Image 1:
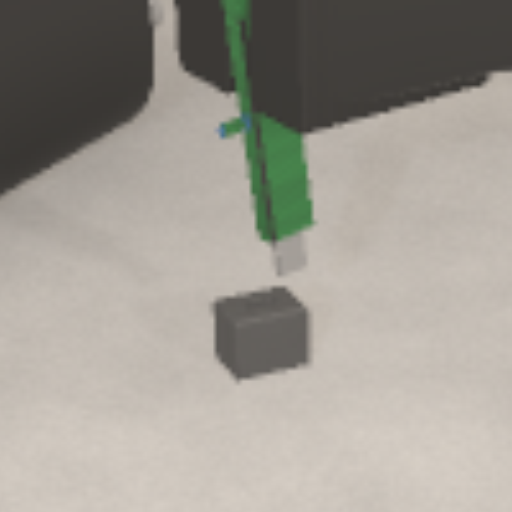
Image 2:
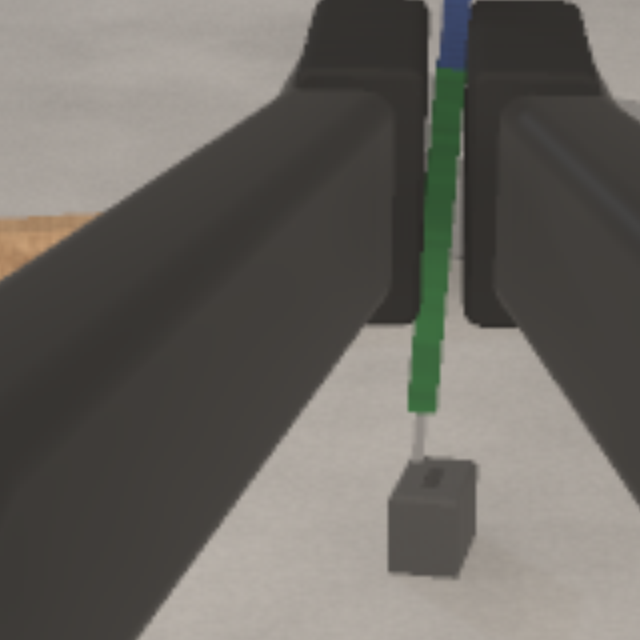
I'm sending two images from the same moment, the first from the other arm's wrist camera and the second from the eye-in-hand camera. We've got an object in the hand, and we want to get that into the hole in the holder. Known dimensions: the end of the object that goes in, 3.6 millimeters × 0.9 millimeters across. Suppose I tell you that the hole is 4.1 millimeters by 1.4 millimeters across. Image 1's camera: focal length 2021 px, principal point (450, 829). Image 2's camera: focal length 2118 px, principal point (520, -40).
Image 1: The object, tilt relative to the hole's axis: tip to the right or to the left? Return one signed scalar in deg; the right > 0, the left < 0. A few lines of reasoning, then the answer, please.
Tip at (292, 270)
10 mm back along its center line: (279, 181)
If it were straight, that would be at (291, 181)
The difference has a component of 11.9 px to the left
At about 9.74 px/mm, that's 11.9 / 9.74 = 1.2 mm
Its top leans asin(1.2 / 10) = 7° that way, so its tip points to the right
Answer: 7

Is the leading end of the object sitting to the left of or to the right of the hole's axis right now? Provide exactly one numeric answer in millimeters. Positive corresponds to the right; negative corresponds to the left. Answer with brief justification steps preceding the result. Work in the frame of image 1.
Tip at (292, 270), hole at (261, 302)
Gap along the axis ≈ 3.3 mm
Pushed straight in, it lands at (292, 299)
Its miss has a component of 31.1 px to the right
Scale that way ≈ 9.35 px/mm
Offset = 31.1 / 9.35 = 3.3 mm
Answer: 3.3

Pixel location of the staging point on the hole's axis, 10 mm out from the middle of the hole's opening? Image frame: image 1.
(259, 215)

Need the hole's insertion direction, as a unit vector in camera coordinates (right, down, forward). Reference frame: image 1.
[-0.05, 0.73, 0.68]

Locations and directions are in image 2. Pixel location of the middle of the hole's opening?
(433, 477)

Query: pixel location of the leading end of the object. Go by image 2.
(417, 455)

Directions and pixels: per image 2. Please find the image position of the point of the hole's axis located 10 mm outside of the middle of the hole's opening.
(433, 365)

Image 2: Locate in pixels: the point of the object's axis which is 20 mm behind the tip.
(437, 219)

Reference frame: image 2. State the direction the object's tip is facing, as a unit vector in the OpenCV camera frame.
[-0.09, 0.99, 0.09]

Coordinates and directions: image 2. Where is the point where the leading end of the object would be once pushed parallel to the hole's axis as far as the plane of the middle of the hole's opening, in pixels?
(417, 493)

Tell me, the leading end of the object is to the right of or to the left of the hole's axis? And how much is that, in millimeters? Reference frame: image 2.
Left, 1.3 mm
